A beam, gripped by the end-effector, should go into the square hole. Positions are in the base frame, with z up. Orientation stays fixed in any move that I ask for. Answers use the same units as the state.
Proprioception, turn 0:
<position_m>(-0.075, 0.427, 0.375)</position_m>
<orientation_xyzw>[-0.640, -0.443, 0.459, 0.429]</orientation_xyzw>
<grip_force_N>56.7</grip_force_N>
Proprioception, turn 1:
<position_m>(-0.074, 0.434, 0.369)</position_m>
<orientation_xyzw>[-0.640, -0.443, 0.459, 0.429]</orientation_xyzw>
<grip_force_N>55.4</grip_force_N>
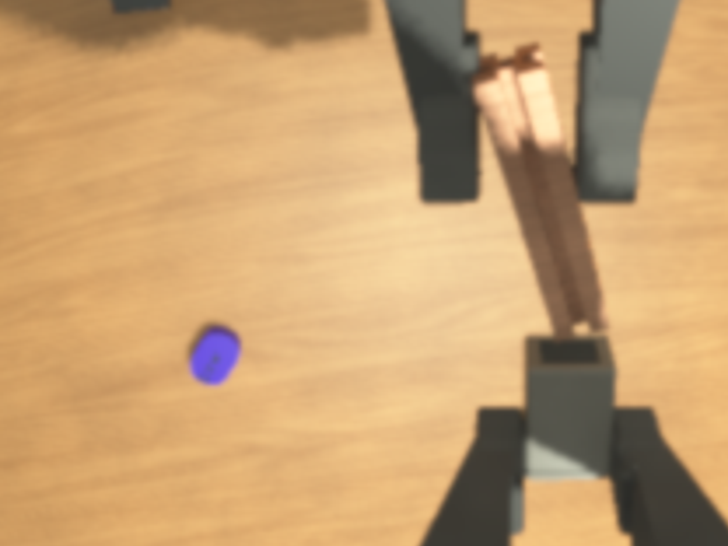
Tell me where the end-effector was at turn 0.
(-0.075, 0.427, 0.375)
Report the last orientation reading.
[-0.640, -0.443, 0.459, 0.429]
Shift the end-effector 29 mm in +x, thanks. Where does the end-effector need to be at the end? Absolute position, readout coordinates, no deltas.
(-0.045, 0.434, 0.369)
